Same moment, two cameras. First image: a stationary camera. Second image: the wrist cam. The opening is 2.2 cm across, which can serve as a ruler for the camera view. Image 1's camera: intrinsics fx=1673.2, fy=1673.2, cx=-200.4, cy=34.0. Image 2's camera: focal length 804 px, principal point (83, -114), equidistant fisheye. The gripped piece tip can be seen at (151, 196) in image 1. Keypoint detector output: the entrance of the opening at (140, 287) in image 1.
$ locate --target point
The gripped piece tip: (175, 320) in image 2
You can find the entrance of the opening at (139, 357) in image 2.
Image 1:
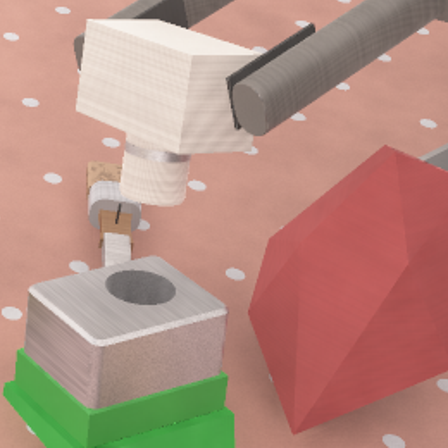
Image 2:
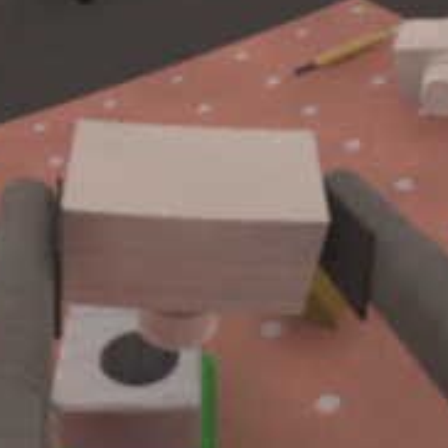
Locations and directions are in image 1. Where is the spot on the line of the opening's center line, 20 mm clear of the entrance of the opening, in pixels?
(146, 230)
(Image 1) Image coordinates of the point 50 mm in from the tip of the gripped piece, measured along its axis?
(172, 42)
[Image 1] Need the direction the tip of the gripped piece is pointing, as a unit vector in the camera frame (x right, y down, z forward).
[-0.09, 0.98, 0.19]
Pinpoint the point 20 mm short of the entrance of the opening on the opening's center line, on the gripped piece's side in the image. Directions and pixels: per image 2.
(134, 307)
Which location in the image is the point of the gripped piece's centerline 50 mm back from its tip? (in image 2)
(195, 176)
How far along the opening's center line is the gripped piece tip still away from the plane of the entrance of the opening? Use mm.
25 mm
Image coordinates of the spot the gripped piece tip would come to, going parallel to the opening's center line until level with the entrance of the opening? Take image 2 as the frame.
(179, 382)
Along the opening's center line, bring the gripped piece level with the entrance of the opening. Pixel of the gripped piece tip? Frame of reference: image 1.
(144, 265)
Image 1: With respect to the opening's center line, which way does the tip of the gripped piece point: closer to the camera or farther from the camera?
Closer
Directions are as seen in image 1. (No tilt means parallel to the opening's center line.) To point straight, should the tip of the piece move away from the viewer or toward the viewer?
away
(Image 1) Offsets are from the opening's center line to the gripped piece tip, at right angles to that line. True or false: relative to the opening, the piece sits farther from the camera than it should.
True
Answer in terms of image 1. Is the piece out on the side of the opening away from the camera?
Yes
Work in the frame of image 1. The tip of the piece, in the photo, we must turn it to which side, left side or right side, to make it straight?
right
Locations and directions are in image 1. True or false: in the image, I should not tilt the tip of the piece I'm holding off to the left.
True
